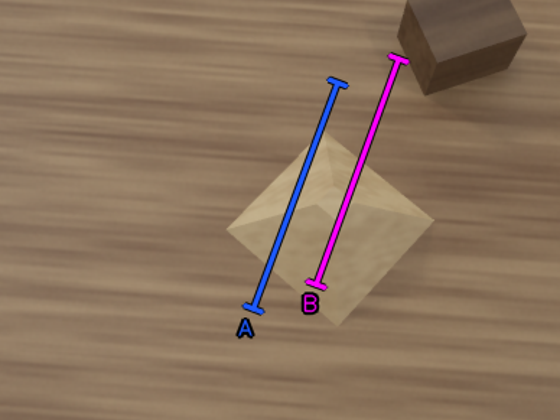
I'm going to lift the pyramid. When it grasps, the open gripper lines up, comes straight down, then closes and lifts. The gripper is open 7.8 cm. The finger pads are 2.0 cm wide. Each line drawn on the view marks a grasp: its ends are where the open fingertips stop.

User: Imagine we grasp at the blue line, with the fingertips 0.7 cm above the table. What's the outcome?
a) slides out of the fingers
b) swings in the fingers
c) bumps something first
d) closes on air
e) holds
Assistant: a
